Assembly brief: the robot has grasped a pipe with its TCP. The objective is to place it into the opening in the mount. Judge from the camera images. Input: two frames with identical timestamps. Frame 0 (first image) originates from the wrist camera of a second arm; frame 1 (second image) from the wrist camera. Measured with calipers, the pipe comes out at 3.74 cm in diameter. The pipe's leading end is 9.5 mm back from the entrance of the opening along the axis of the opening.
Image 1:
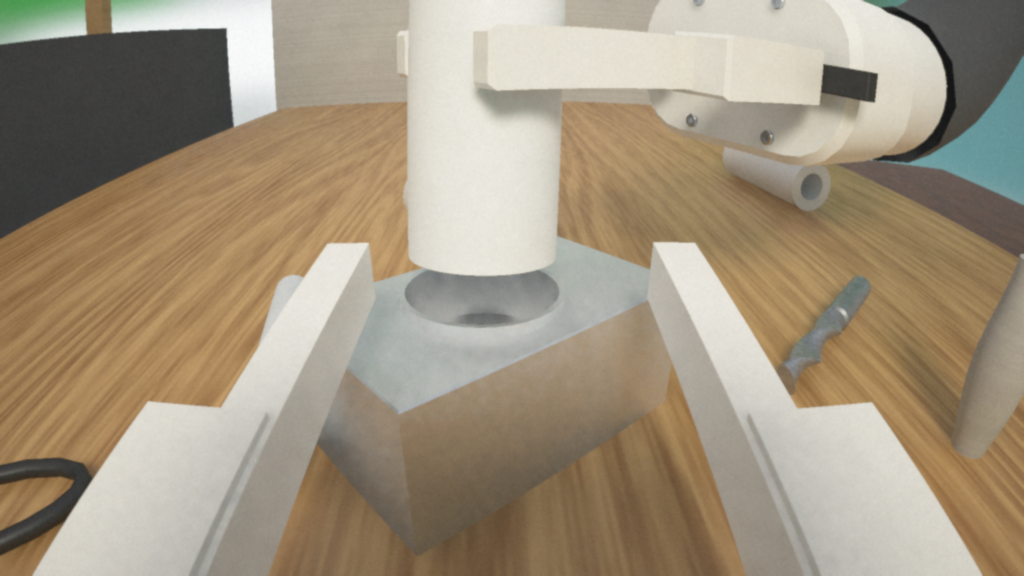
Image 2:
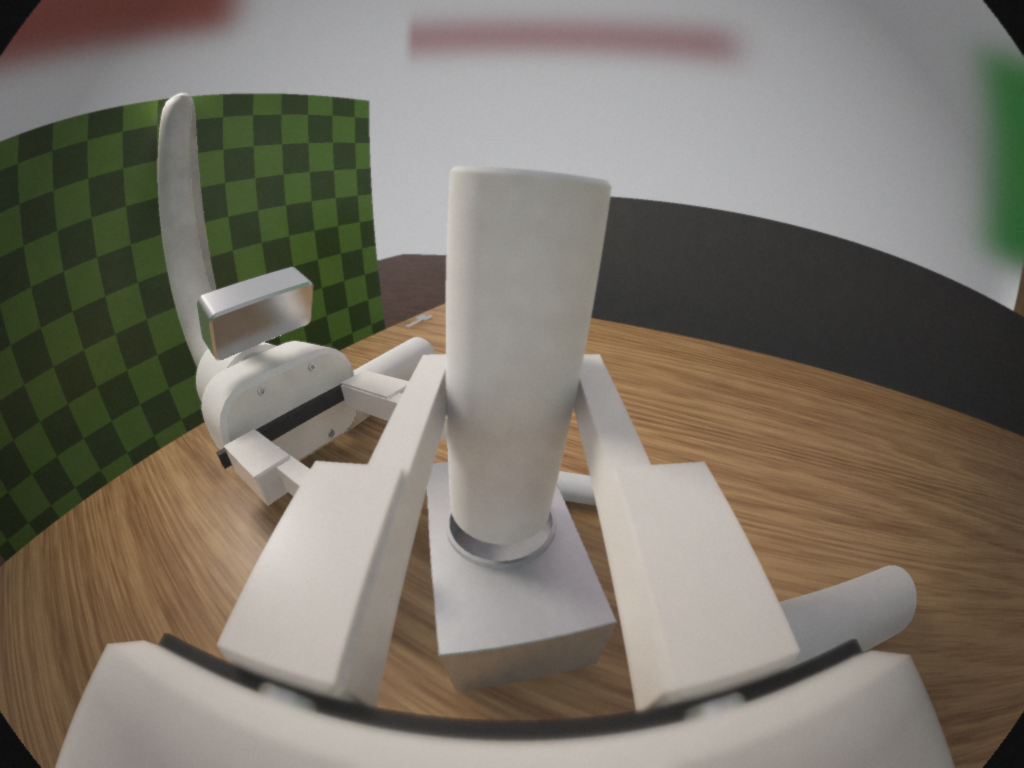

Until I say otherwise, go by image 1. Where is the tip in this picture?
(482, 254)
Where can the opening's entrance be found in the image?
(481, 288)
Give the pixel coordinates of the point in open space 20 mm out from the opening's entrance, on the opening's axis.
(481, 215)
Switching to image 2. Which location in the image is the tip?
(500, 503)
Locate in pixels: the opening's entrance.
(500, 519)
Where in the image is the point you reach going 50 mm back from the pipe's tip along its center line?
(510, 391)
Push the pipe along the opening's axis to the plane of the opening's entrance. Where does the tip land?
(501, 519)
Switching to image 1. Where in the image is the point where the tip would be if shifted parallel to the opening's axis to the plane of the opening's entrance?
(482, 288)
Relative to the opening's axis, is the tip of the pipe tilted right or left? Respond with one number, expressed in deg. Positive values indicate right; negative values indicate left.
-1
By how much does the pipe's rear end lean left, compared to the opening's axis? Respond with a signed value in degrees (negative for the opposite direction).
-1
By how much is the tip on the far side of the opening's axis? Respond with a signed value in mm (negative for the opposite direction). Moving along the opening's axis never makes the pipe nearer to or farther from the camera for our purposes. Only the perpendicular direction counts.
0.2
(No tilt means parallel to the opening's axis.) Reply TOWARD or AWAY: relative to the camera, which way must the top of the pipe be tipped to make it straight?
TOWARD
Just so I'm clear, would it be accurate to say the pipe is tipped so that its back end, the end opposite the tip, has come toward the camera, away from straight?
No
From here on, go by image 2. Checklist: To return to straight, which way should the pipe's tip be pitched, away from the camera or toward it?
The tip should be pitched 4° toward the camera.
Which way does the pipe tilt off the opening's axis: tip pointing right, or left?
Left
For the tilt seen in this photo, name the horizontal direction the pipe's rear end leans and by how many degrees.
Right, 5°
